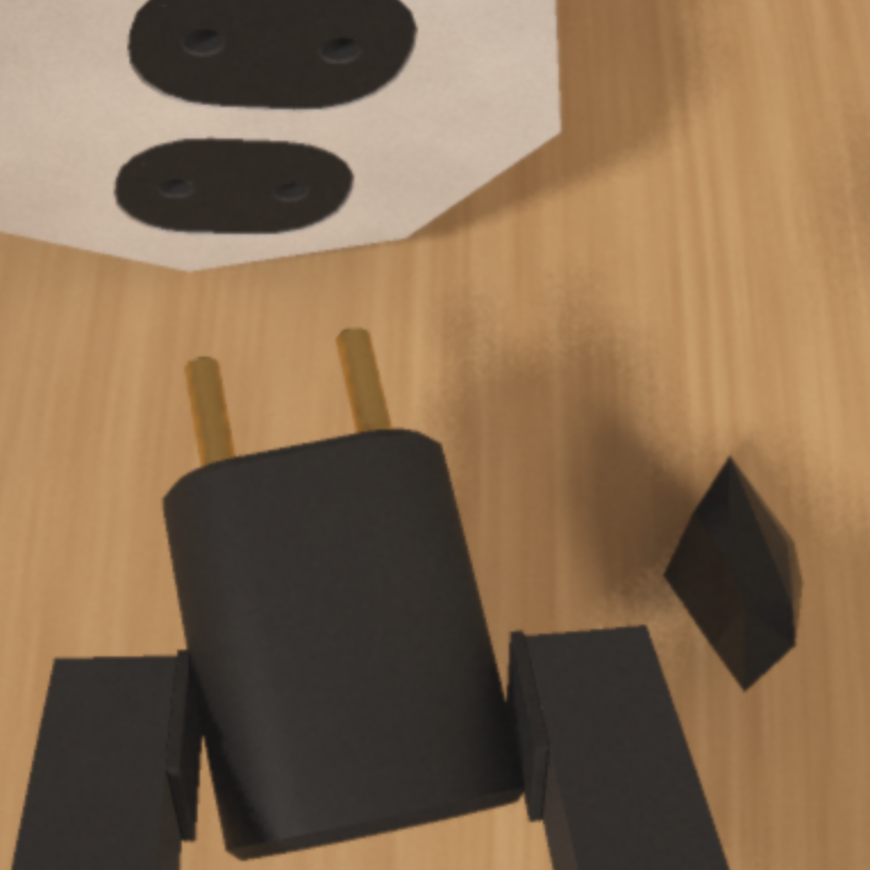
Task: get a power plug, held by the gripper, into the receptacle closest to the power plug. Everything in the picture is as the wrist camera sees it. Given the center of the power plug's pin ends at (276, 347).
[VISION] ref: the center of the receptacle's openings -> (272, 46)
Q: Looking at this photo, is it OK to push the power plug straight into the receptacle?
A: No. Swing the power plug's back end 7° to the left and 2° further from the camera, pivoting on its tip. Twist it 13° clockwise, as seen from its back end. Move the power plug 2 mm to the right and 5 mm nearer to the camera. Then push it straight in.
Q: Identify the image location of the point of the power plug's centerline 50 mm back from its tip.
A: (361, 750)
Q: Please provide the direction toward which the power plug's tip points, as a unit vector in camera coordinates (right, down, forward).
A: [-0.22, -0.89, 0.40]
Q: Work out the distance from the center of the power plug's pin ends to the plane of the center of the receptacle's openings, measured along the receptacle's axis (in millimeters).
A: 42 mm
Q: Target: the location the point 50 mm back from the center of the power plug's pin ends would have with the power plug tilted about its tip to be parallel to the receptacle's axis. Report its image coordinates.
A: (305, 759)
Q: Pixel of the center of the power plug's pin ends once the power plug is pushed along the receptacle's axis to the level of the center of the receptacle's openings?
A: (261, 67)
